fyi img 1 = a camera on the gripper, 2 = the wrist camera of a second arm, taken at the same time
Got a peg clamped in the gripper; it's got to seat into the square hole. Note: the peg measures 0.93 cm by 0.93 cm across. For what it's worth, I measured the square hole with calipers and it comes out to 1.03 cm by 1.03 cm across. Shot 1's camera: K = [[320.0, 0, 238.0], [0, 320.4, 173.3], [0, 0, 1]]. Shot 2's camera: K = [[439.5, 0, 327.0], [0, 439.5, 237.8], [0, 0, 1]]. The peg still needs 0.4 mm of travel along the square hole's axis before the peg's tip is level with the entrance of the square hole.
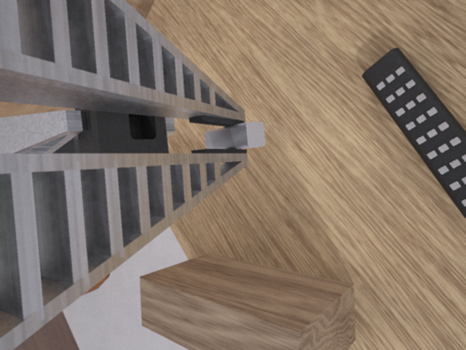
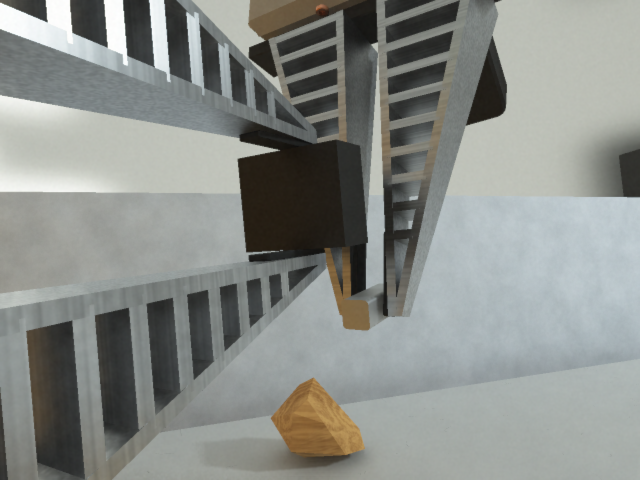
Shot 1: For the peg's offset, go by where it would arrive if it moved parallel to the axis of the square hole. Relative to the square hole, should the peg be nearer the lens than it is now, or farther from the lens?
Nearer
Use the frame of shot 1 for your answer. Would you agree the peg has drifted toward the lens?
No
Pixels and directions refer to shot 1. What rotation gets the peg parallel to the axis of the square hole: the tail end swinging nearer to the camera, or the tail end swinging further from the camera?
further
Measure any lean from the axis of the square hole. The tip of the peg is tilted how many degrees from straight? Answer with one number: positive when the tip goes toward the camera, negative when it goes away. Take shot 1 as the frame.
-2.1°
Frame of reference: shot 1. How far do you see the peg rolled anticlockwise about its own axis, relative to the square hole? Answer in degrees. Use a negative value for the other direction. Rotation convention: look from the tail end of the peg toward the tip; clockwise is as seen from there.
1.0
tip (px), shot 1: (214, 141)
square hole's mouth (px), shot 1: (142, 125)
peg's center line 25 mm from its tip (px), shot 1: (254, 134)
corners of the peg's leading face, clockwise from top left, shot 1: (204, 130), (221, 130), (223, 151), (206, 152)
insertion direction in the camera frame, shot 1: [-0.68, 0.05, 0.73]
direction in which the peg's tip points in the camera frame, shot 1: [-0.66, 0.02, 0.75]
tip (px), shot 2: (355, 314)
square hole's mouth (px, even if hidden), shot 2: (327, 210)
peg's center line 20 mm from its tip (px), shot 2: (382, 300)
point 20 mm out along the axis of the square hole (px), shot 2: (355, 209)
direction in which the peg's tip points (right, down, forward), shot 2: [-0.51, 0.10, -0.85]
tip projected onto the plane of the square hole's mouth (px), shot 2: (354, 315)
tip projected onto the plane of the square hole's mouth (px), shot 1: (213, 141)
